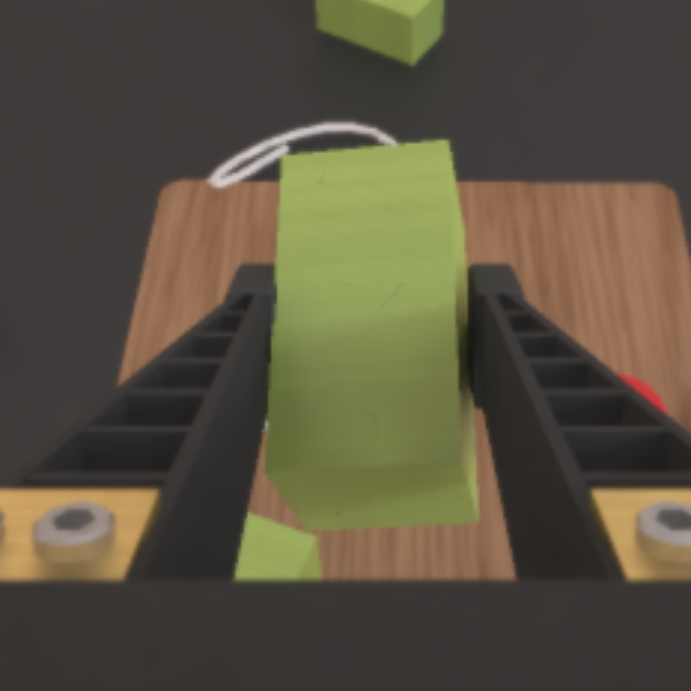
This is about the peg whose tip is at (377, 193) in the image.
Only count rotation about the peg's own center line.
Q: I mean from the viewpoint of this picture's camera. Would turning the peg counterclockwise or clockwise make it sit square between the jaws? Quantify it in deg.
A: Clockwise, 9°
